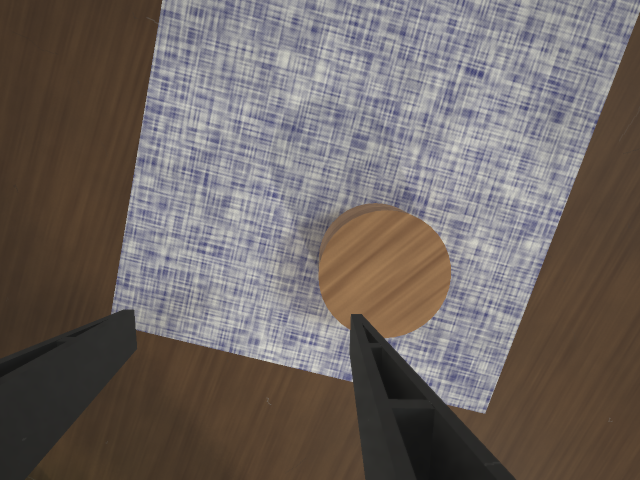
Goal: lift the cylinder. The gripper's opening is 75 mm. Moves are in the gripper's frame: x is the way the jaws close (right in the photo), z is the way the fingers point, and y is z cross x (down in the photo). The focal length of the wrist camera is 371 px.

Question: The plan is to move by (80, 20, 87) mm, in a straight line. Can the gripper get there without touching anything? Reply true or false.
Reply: false

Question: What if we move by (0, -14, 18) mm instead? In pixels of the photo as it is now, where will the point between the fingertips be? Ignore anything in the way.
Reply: (251, 277)

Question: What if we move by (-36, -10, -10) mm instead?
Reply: (123, 313)
